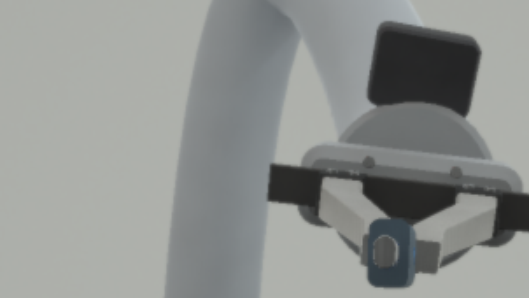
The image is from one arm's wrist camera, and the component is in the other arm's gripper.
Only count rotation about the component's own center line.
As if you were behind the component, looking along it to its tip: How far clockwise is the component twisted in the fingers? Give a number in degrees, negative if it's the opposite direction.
5
